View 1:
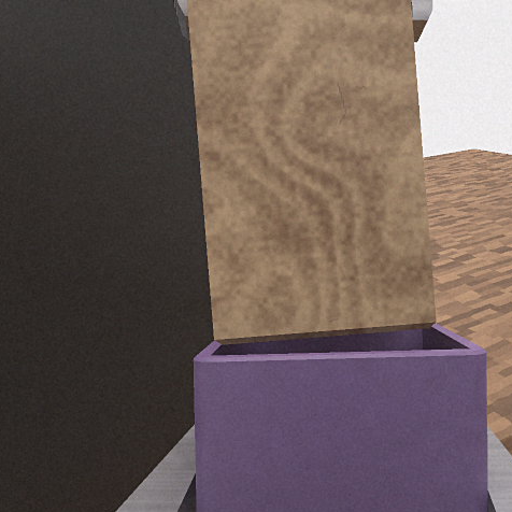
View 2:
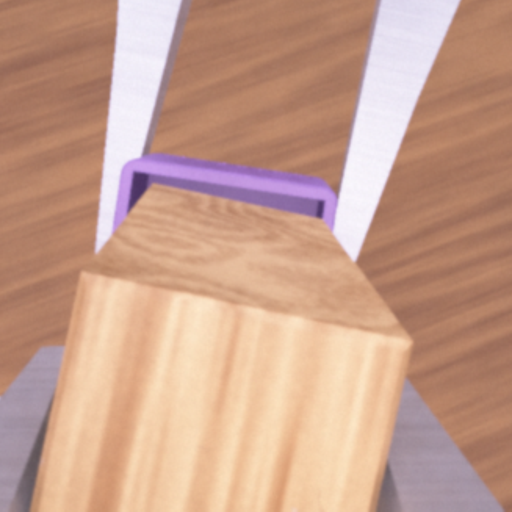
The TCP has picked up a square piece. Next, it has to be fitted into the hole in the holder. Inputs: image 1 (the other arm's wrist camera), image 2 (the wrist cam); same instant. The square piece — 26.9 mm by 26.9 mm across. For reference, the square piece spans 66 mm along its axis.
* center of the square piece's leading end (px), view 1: [329, 326]
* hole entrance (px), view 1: [336, 335]
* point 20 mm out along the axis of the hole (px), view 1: [334, 195]
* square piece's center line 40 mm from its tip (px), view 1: [307, 48]
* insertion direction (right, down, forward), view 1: [0.01, 1.00, 0.02]
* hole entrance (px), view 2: [214, 281]
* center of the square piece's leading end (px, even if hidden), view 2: [220, 284]
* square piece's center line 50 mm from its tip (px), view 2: [215, 401]
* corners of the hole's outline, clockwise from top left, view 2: [133, 170], [325, 200], [296, 393], [104, 362]
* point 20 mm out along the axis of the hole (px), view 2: [203, 310]
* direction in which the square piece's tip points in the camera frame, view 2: [-0.02, -0.03, 1.00]
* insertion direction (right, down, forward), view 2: [0.04, 0.00, 1.00]
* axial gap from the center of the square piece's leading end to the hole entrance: 1.2 mm
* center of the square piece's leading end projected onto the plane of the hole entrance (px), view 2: [220, 283]
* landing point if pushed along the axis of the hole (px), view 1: [329, 335]
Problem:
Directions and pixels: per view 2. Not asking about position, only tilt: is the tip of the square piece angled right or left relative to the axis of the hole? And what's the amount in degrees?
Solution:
left, 3°
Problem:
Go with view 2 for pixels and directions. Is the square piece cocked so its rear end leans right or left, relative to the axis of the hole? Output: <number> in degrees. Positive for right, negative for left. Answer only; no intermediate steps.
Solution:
3
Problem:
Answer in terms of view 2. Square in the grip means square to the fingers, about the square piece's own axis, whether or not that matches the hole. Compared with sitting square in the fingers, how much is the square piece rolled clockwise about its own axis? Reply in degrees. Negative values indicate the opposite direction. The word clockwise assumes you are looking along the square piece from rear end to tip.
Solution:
12
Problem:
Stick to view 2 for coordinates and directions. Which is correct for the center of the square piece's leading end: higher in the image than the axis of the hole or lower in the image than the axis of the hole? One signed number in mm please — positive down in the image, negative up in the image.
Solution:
0.2
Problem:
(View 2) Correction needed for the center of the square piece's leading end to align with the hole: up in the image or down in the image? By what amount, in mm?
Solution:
up, 0.2 mm
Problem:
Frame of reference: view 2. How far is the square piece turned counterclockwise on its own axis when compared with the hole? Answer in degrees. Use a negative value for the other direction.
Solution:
-4
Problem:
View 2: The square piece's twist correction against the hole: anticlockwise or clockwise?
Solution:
The twist correction is anticlockwise.
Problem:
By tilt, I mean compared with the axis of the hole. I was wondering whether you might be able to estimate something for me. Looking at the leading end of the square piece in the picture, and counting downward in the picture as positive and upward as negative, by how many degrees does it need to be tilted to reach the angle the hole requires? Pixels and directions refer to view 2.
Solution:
+2°
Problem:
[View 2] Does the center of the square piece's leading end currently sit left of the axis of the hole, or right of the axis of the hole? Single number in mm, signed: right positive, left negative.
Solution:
1.0
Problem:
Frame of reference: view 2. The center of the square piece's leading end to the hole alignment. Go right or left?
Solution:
left
